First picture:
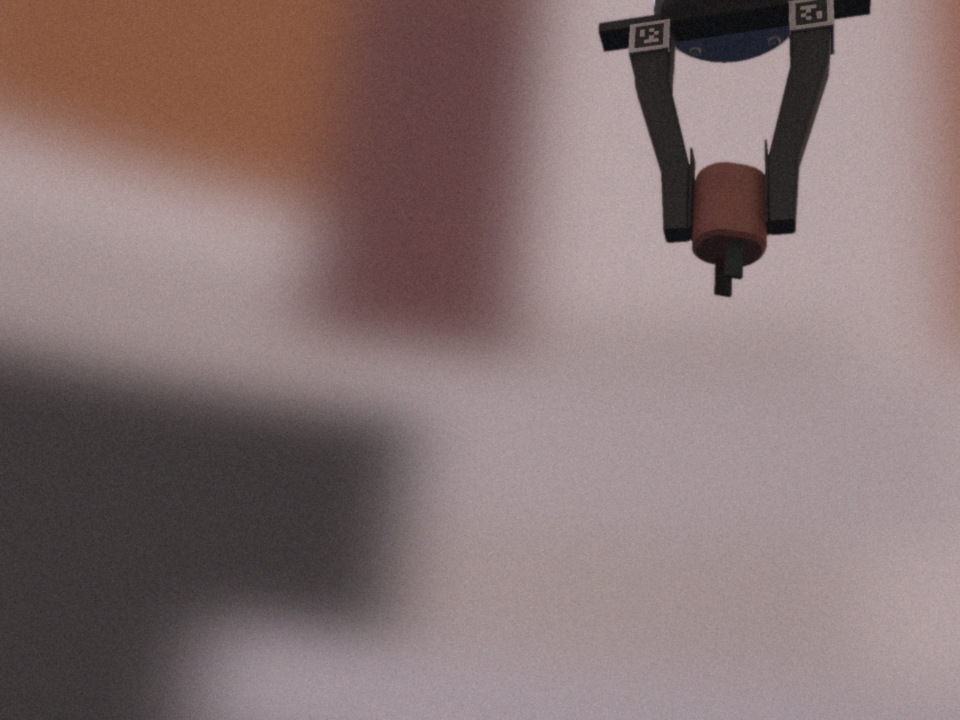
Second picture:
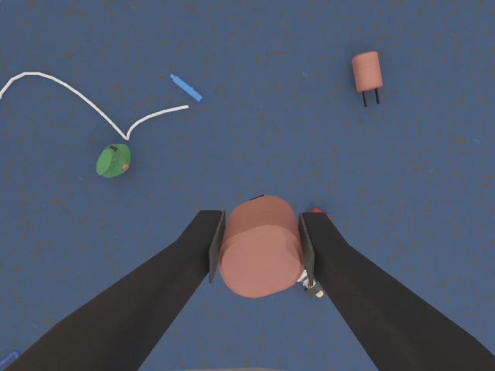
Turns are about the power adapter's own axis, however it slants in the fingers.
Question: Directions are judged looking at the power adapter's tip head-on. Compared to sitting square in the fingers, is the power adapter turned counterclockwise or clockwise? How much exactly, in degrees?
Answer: Clockwise, 22.8 deg
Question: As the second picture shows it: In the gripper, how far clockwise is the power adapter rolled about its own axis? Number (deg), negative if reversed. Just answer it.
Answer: -22.8
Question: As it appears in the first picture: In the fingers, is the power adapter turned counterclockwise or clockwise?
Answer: Clockwise
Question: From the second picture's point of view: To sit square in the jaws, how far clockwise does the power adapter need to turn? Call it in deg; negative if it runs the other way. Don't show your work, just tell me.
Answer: 22.8
